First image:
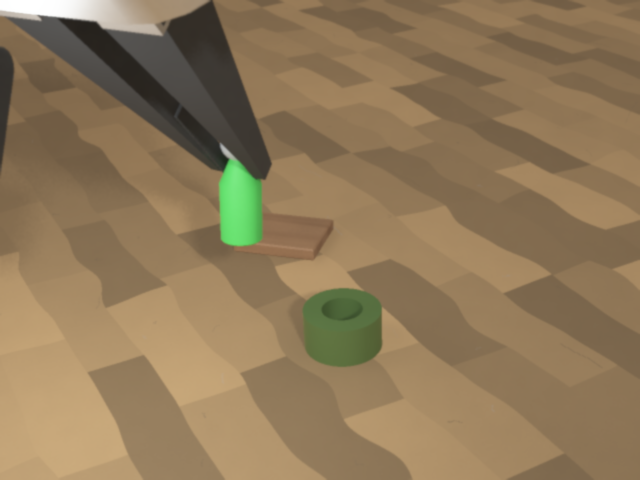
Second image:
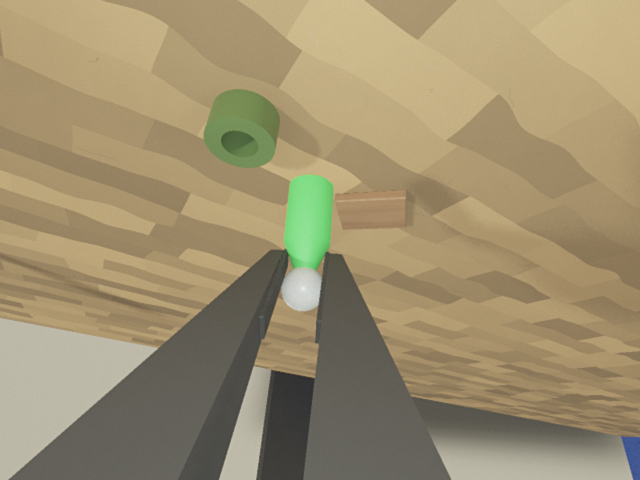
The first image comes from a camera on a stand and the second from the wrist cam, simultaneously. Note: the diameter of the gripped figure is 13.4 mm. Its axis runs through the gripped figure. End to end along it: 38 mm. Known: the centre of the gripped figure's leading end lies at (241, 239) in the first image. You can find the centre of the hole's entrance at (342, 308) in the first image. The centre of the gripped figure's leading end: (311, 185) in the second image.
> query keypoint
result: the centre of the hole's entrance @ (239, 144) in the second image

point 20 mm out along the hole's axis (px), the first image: (340, 256)
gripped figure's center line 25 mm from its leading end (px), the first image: (240, 164)
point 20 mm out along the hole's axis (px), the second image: (228, 187)
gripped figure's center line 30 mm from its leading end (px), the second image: (304, 280)
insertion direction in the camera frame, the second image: [0.08, -0.87, 0.49]
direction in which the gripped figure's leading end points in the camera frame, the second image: [0.06, -0.93, 0.37]
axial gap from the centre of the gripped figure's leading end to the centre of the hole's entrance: 25.9 mm
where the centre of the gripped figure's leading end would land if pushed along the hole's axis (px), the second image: (318, 124)
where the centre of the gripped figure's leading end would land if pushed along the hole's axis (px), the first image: (248, 306)
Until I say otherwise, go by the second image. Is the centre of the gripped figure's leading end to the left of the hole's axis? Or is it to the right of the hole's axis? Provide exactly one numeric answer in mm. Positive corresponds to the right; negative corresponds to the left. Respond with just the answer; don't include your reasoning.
25.9
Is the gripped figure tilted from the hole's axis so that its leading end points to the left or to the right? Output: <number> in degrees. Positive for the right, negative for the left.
-2.6
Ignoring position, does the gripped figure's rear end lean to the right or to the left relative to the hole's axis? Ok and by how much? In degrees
right, 2.6°
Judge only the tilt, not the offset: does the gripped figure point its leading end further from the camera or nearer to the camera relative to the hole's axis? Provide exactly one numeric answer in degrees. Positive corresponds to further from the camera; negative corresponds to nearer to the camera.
-7.1
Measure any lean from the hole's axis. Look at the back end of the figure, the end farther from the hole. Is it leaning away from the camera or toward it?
Away
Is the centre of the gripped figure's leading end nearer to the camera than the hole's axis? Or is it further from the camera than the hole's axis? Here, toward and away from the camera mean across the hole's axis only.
nearer
